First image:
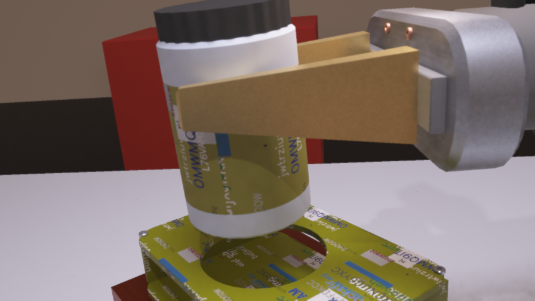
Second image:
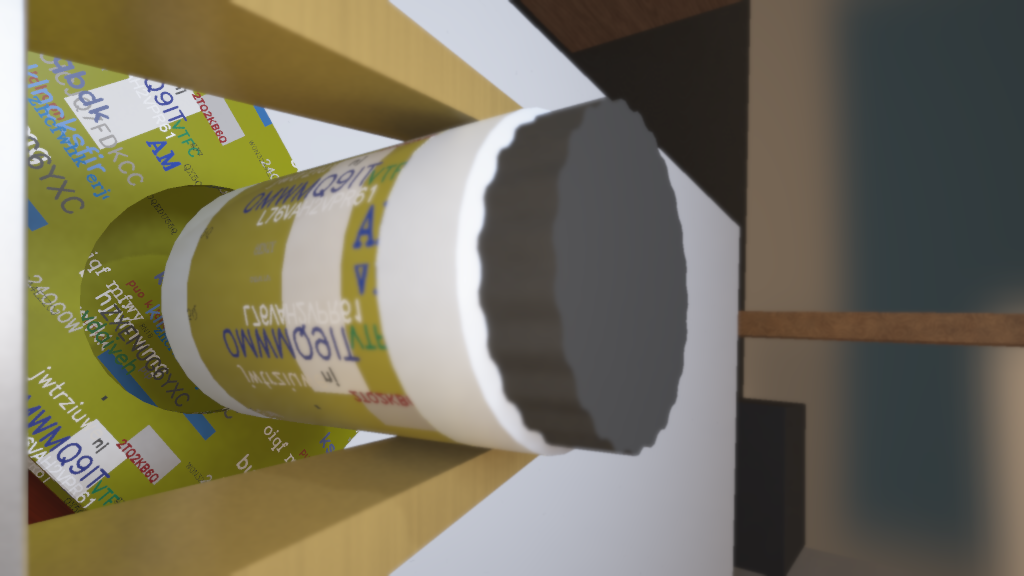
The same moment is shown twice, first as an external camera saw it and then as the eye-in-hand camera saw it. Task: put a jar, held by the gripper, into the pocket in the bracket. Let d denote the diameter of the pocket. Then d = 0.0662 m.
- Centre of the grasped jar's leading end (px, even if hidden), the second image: x=281, y=300
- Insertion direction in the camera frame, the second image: [-0.81, 0.02, 0.58]
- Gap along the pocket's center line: 25.1 mm
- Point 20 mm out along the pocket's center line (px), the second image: x=255, y=298
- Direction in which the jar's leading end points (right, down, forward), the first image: [0.11, 0.93, 0.36]
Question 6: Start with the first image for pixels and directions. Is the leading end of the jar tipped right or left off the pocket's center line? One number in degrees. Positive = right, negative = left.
2
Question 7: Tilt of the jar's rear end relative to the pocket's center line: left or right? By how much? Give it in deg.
Left, 2 degrees
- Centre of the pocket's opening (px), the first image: x=263, y=251
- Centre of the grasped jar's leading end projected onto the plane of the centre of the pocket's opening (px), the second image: x=234, y=300
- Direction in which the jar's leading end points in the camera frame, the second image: [-0.83, 0.05, 0.55]
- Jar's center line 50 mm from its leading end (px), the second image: x=416, y=290
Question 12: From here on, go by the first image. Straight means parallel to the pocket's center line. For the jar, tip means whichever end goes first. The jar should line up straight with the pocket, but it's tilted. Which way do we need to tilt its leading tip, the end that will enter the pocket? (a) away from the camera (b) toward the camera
b
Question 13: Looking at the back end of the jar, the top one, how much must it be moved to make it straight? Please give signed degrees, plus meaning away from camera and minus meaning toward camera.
+2°
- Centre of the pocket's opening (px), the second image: x=218, y=298
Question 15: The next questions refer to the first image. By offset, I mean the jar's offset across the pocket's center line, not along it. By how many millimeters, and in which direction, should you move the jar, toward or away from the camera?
0.7 mm toward the camera
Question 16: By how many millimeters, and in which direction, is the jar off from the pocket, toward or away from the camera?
0.7 mm away from the camera
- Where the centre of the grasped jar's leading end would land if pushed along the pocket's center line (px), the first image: x=254, y=251
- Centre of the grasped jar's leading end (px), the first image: x=250, y=208
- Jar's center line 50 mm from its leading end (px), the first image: x=237, y=114
